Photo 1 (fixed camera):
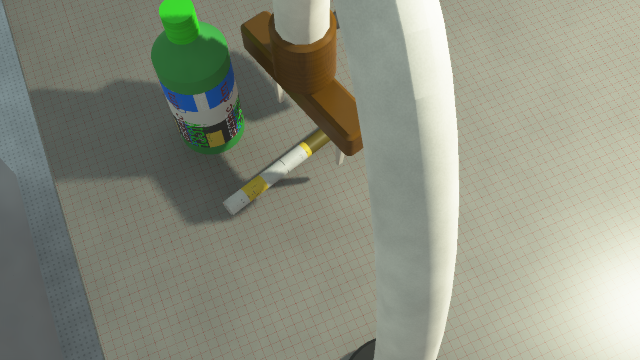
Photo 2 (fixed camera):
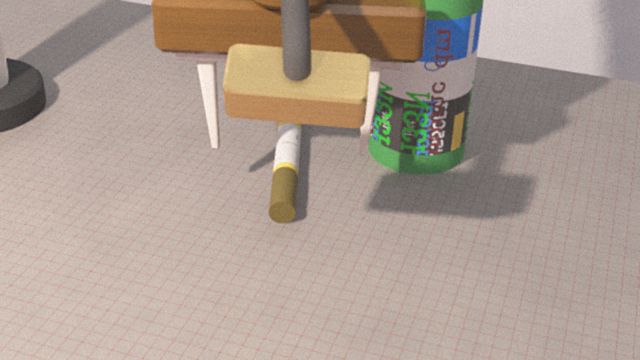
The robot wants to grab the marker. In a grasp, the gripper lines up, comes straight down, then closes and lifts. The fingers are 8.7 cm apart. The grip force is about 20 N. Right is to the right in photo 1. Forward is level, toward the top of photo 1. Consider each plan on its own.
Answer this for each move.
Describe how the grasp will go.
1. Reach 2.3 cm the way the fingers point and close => It's held firmly, and lifts cleanly.
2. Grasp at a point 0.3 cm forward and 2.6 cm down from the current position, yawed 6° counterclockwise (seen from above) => It's held firmly, and lifts cleanly.
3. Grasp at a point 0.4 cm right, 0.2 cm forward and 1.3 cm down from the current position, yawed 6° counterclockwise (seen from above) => The fingers miss it, and close on air.
